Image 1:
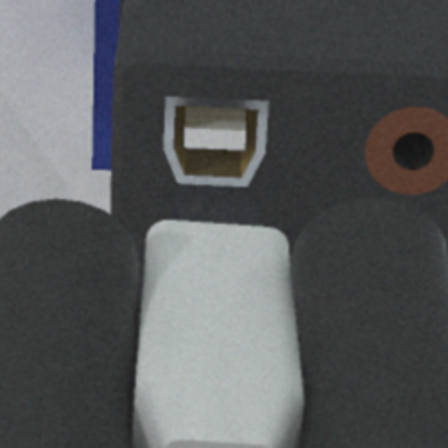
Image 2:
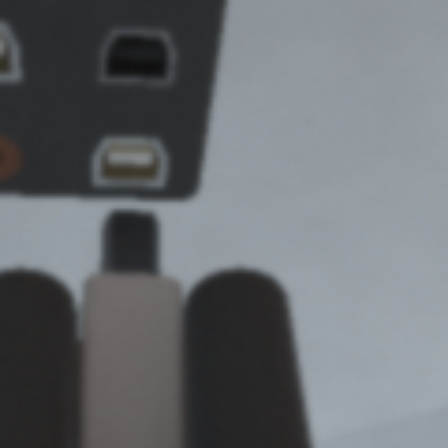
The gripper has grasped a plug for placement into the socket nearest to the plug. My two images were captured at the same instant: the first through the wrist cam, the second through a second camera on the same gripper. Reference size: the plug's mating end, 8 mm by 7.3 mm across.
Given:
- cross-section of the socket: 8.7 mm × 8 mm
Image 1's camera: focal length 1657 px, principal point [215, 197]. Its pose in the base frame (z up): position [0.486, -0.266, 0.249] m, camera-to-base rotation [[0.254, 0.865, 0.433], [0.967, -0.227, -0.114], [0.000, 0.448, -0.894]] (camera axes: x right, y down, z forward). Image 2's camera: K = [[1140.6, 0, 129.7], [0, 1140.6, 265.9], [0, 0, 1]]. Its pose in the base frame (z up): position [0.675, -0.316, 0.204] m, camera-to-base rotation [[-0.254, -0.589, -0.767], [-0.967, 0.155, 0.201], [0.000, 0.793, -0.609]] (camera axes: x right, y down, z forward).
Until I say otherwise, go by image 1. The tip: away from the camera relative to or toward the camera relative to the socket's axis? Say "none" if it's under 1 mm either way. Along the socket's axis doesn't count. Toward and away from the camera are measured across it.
away

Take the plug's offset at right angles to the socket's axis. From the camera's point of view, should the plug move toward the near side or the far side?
Toward the near side.

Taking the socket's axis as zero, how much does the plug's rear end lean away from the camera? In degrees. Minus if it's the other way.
-2

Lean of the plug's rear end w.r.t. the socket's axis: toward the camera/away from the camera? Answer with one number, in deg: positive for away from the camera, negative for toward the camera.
-2

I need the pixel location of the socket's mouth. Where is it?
[214, 142]

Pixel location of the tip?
[213, 218]

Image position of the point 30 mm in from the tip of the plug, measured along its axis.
[215, 378]

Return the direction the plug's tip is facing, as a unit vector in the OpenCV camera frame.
[-0.01, -0.42, 0.91]

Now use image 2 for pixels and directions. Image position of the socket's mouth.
[130, 162]

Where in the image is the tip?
[131, 225]

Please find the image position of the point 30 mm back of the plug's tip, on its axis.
[130, 419]

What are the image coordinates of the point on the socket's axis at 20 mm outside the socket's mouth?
[130, 271]

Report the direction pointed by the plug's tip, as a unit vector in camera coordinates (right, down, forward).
[0.01, -0.81, 0.59]

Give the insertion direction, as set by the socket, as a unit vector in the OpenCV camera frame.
[0.00, -0.79, 0.61]

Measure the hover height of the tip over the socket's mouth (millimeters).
14 mm

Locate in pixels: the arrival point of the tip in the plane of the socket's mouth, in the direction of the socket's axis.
[131, 152]

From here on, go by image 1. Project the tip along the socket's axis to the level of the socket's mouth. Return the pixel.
[213, 159]
